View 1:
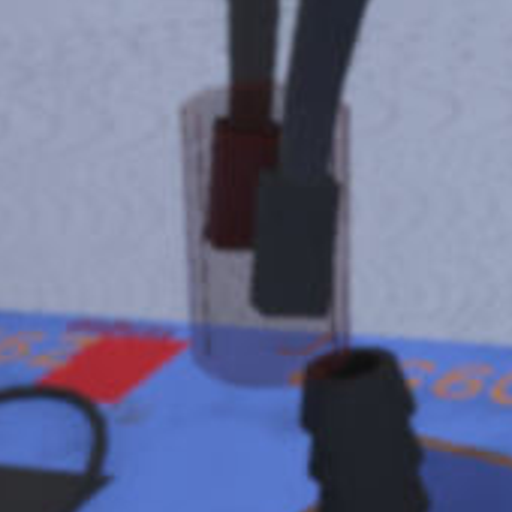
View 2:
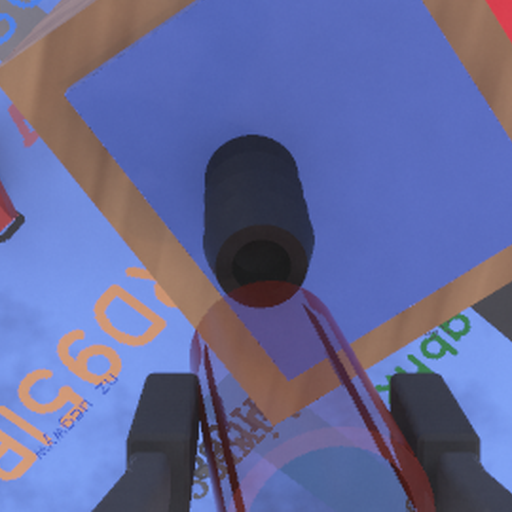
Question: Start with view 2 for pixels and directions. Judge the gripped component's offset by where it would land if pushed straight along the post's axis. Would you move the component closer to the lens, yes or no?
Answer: Yes
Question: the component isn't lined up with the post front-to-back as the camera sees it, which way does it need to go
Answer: forward, toward the camera
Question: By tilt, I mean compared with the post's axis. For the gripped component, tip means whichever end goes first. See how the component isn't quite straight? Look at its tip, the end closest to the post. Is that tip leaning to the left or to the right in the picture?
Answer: Left
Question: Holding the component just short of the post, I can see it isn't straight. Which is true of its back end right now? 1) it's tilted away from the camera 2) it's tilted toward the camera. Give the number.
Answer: 2
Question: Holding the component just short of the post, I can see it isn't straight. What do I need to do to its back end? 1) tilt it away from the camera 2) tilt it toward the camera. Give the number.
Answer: 1
